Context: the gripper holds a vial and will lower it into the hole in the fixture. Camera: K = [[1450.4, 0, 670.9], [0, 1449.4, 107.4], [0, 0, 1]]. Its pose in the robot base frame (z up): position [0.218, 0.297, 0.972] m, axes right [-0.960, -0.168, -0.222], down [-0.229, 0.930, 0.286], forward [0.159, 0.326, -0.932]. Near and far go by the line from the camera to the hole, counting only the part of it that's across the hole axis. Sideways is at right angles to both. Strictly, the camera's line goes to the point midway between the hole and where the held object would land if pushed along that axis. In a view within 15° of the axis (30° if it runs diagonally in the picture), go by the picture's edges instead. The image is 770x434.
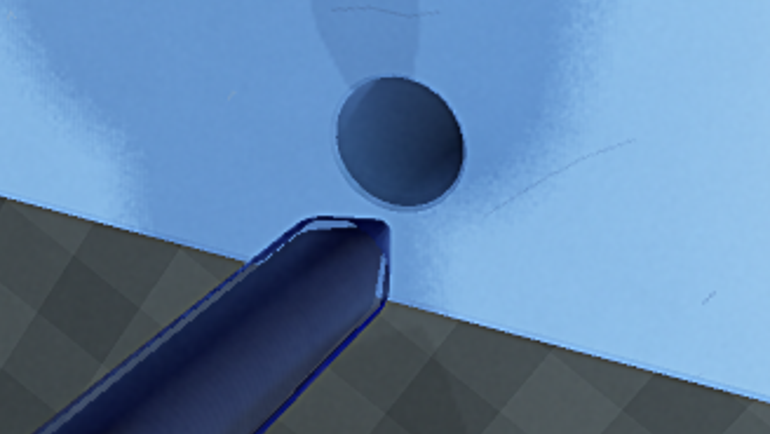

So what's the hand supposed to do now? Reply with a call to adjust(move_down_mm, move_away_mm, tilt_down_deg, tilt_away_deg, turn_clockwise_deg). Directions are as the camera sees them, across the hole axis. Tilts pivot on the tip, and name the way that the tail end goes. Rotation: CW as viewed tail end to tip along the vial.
adjust(-3.9, -3.2, 0, 0, 0)
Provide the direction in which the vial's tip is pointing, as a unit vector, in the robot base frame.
[0.00, -0.01, -1.00]
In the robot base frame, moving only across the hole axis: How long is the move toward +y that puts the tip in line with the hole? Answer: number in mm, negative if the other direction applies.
-5.0
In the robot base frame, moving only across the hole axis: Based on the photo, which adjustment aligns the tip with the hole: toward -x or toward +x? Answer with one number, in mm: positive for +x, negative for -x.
1.0
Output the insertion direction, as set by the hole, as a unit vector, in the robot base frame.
[0.00, 0.00, -1.00]
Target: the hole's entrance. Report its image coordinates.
(397, 143)
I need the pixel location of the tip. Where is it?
(378, 232)
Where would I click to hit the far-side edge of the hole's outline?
(352, 182)
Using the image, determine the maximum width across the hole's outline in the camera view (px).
137 px
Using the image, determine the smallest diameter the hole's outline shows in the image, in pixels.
119 px
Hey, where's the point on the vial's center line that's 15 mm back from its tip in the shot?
(277, 323)
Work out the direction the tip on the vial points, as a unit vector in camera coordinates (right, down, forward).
[0.22, -0.29, 0.93]
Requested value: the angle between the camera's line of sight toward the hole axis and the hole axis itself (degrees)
30 deg
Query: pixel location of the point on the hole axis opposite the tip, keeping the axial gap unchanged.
(371, 164)
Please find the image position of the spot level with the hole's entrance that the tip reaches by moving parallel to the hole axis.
(403, 209)
